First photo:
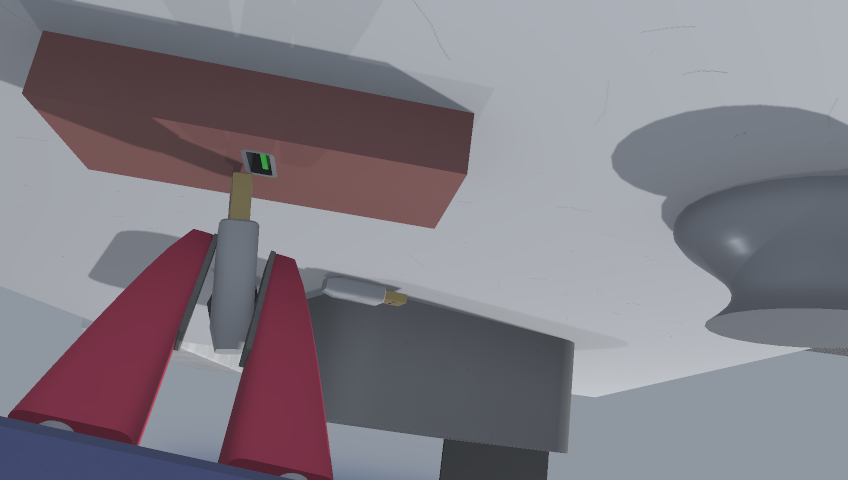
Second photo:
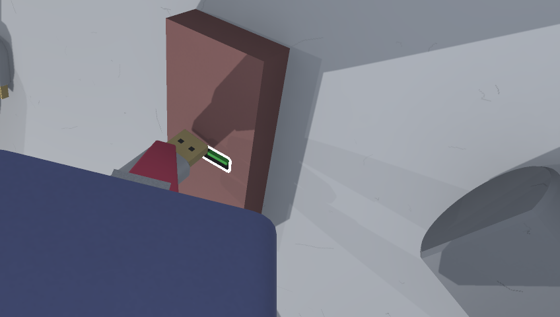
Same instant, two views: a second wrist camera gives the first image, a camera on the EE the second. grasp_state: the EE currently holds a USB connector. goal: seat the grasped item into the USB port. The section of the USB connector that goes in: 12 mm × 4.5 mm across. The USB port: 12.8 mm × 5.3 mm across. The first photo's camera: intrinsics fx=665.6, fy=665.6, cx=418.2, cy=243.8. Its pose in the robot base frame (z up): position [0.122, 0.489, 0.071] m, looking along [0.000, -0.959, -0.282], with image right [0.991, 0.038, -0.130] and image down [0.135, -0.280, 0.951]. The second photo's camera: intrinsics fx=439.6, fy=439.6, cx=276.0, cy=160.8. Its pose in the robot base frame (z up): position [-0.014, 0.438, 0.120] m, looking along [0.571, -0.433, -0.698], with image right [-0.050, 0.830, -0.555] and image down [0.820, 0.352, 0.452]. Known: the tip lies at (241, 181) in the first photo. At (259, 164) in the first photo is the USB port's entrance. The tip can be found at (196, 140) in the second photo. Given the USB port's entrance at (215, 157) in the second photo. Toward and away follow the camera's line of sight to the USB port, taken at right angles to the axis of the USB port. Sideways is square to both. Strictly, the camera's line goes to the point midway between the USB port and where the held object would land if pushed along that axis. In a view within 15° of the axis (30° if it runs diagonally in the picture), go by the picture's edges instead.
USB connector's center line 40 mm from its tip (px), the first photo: (229, 346)
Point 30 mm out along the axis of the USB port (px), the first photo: (232, 289)
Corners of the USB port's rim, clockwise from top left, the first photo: (245, 151), (269, 155), (272, 176), (250, 172)
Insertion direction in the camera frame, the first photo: [0.13, -0.95, 0.28]
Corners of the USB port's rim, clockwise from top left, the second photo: (203, 145), (229, 159), (228, 170), (202, 155)
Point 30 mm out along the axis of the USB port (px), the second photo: (157, 197)
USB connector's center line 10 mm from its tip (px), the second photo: (177, 155)
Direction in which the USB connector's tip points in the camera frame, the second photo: [0.57, -0.55, 0.61]
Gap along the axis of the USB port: 2.0 mm
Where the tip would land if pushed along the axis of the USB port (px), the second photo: (199, 138)
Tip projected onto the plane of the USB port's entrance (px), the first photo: (243, 173)

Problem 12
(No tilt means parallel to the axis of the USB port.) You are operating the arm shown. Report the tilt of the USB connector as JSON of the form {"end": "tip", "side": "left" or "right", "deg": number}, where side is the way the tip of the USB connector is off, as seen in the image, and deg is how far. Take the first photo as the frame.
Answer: {"end": "tip", "side": "left", "deg": 8}

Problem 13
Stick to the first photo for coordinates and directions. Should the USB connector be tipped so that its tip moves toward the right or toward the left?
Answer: Its tip should move toward the right.

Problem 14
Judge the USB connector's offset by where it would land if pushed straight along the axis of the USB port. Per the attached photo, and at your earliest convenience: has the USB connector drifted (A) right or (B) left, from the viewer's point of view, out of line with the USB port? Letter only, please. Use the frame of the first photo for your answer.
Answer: B

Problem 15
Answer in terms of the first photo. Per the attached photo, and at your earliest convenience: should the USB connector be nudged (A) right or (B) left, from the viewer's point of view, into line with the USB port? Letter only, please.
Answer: A

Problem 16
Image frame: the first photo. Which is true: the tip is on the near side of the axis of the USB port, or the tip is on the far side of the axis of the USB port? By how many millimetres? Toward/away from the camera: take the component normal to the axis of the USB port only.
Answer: Far side, 9.0 mm

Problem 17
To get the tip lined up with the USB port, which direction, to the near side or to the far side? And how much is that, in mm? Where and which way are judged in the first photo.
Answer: Near side, 9.0 mm

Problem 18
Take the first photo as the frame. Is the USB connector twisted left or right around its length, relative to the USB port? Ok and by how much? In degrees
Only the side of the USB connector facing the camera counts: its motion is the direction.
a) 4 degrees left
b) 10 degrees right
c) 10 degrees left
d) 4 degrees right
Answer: b

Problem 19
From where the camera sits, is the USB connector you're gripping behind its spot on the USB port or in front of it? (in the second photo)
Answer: Behind

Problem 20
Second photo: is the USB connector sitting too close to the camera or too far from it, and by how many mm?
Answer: too far from the camera, 1.7 mm
